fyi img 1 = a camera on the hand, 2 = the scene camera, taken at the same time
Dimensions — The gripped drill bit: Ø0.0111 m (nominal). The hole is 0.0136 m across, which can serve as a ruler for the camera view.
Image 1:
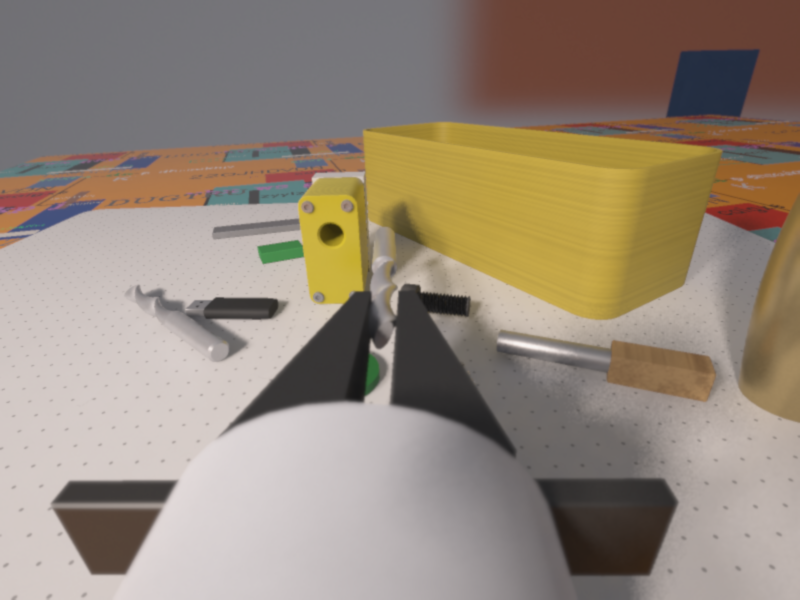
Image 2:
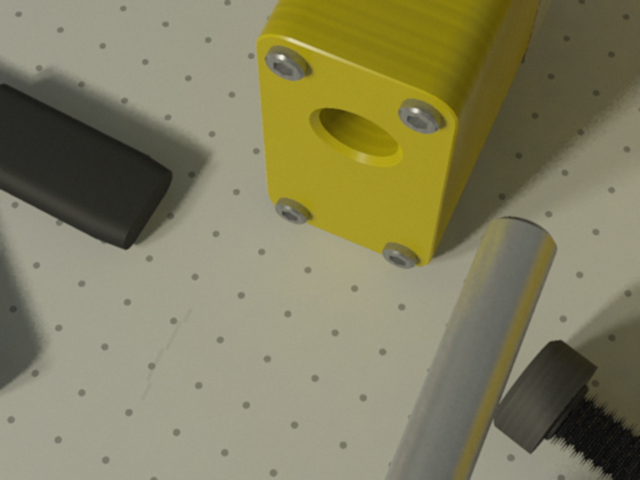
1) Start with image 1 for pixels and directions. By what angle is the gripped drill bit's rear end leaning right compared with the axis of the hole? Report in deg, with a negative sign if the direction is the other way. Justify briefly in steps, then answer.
Leading end at (384, 236)
50 mm back along its center line: (384, 269)
If it were straight, that would be at (381, 272)
The difference has a component of 2.1 px right
At about 2.26 px/mm, that's 2.1 / 2.26 = 0.9 mm
Its rear end leans asin(0.9 / 50) = 1° that way, so its leading end points left
=> 1

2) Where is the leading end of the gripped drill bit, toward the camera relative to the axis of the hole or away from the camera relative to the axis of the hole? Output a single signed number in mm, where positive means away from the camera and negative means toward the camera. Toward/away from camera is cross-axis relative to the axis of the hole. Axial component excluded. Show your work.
Image 1: leading end at (384, 236), hole at (331, 235)
Image 2: leading end at (524, 232), hole at (355, 138)
Let g be the gap along the axis, d the offset away from image 1's camera, and s the offset to the right in image 1
s ≈ 28.2 mm
In image 1 it looks -11.6 mm out along the axis: 0.35 g + 0.93 d - 0.15 s = -11.6
In image 2 it looks 1.5 mm out along the axis: 0.91 g + 0.42 d + 0.06 s = 1.5
Solving: g = 4.2 mm, d = -9.5 mm
=> -9.5

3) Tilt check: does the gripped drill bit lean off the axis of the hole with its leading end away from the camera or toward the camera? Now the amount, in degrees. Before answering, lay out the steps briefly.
If it were straight, the gripped drill bit would be seen about 19° from end-on
It's seen about 17° from end-on
Its rear end leans 19 - 17 = 2° toward the camera, so its leading end points away from the camera
=> away, 2°

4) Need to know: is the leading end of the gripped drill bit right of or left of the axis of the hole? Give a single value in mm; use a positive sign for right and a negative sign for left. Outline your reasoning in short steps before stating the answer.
Leading end at (384, 236), hole at (331, 235)
Gap along the axis ≈ 4.2 mm
Pushed straight in, it lands at (385, 233)
Its miss has a component of 51.4 px right
Scale that way ≈ 1.83 px/mm
Offset = 51.4 / 1.83 = 28.1 mm
=> 28.1
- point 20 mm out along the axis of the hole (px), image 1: (326, 248)
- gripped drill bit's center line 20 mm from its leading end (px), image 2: (479, 347)
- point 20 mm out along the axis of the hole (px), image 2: (302, 246)
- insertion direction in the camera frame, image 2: [0.41, -0.84, 0.35]
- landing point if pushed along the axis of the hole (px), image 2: (534, 209)
